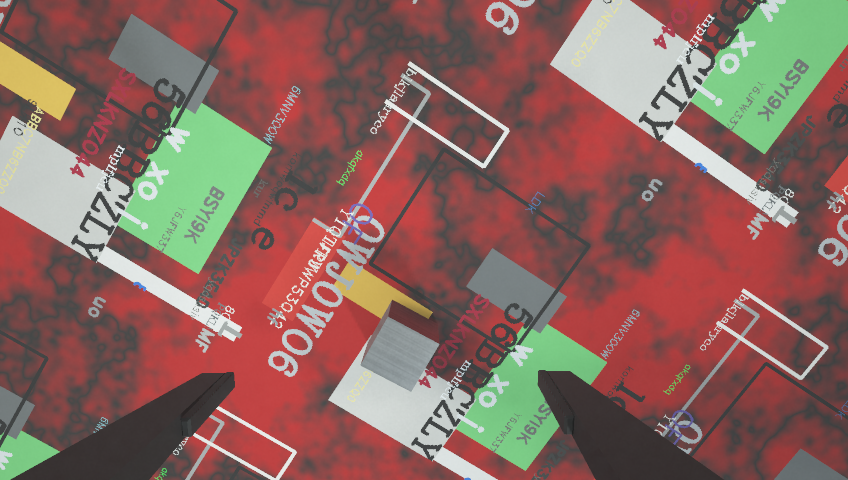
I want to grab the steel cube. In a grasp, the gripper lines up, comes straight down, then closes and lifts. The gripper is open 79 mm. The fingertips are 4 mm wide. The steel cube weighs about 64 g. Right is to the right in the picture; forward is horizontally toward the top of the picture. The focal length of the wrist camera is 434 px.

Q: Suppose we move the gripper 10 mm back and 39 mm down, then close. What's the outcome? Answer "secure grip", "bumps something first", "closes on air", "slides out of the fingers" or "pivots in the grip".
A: secure grip
